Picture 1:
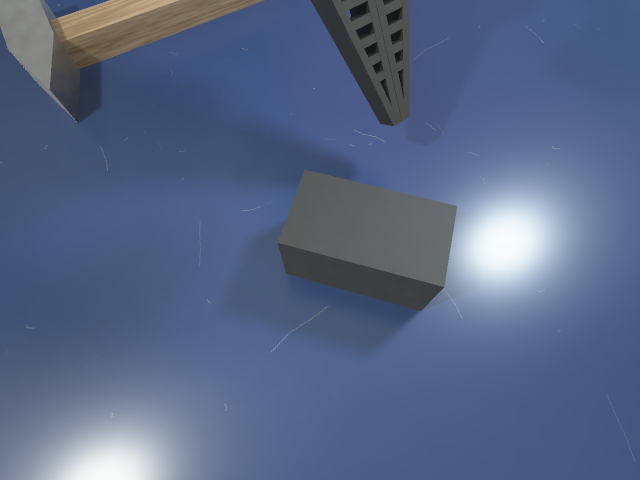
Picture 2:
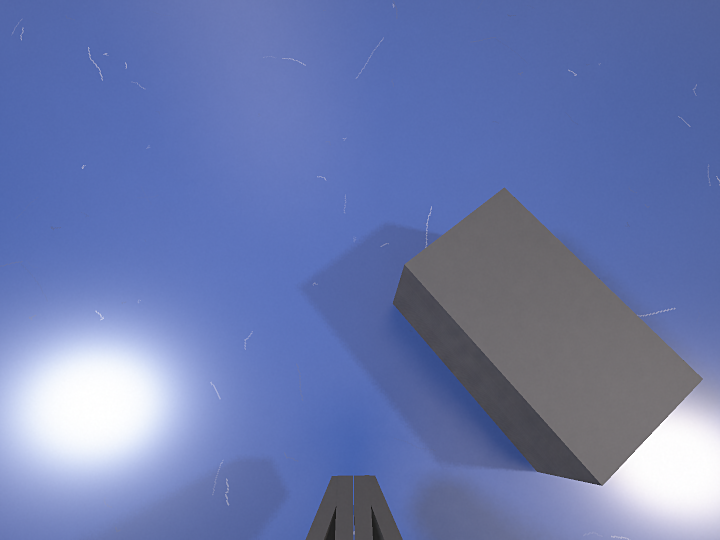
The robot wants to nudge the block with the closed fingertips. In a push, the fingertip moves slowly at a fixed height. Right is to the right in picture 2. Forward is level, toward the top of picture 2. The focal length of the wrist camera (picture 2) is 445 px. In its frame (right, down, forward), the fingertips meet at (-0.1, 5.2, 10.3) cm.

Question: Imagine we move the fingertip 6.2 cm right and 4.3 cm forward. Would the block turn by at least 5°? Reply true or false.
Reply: true

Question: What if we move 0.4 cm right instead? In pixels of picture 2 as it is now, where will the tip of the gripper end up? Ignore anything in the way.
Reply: (372, 495)

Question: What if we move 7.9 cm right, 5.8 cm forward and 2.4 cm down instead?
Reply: (596, 289)

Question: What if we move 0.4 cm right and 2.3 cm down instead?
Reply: (369, 484)
